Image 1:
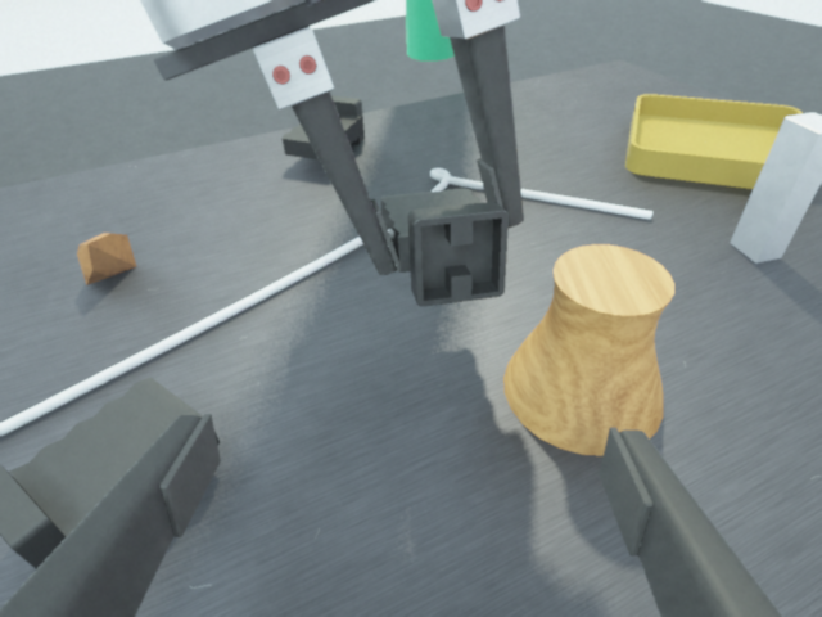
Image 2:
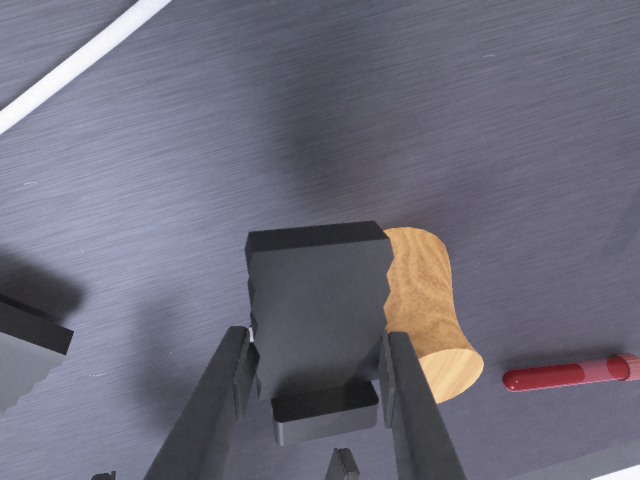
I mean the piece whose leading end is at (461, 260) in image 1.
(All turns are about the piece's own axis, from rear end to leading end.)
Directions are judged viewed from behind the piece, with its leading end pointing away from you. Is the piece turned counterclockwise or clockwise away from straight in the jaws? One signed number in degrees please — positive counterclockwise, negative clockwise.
16
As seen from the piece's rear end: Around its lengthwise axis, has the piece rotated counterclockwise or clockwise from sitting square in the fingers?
Counterclockwise
